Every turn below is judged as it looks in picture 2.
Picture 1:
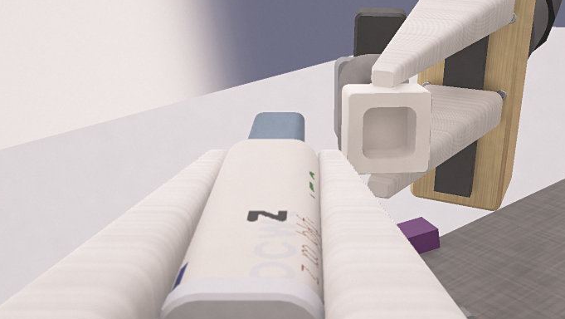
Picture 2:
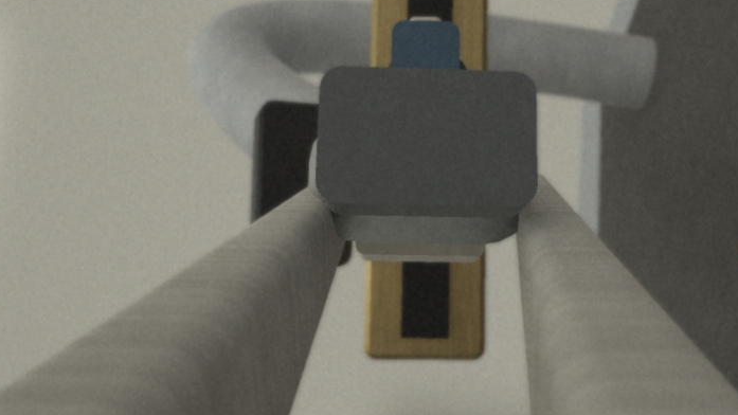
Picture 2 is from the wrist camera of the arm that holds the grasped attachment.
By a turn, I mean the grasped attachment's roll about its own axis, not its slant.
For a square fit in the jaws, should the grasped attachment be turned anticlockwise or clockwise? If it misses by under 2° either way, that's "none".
none
